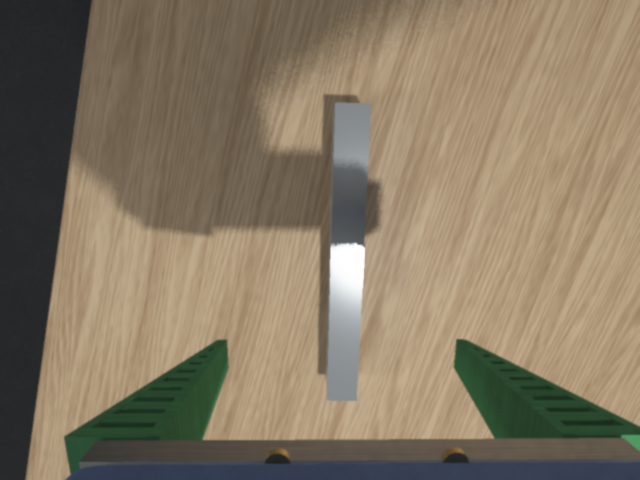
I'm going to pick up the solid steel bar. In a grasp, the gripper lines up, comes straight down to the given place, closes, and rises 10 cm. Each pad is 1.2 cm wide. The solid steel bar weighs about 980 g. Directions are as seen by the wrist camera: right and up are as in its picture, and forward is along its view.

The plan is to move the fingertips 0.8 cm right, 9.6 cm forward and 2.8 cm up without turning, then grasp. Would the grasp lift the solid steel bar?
Yes

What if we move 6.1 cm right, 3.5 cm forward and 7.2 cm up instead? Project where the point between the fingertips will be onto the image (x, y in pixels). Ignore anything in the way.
(465, 178)

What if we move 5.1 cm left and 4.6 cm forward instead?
(235, 322)
